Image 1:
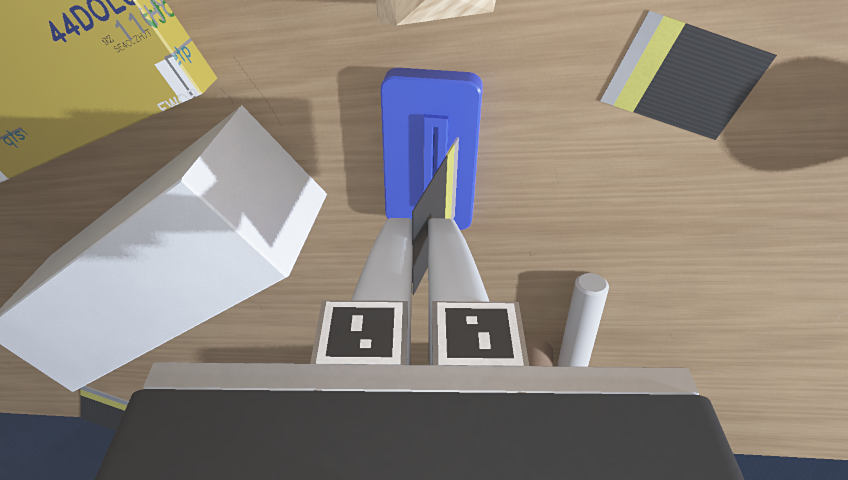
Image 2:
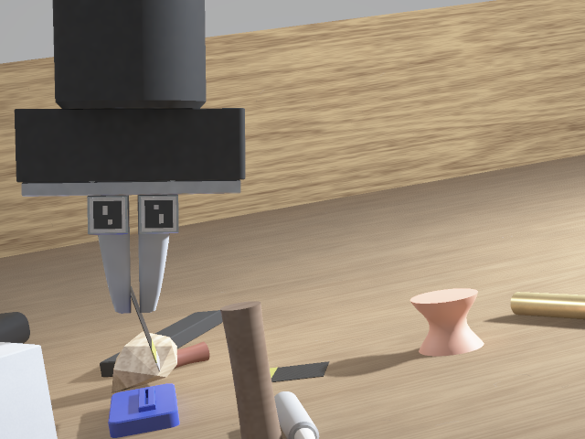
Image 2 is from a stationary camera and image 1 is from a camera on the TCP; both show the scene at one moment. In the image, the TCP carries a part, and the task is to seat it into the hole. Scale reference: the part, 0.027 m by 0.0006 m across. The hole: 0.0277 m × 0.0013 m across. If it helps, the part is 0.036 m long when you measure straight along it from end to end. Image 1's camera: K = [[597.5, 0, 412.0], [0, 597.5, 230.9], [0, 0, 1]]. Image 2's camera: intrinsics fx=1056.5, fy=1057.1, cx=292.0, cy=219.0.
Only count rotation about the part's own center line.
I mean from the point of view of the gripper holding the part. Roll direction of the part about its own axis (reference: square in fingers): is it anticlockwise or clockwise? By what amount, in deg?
0°
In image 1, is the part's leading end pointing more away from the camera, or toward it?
Away
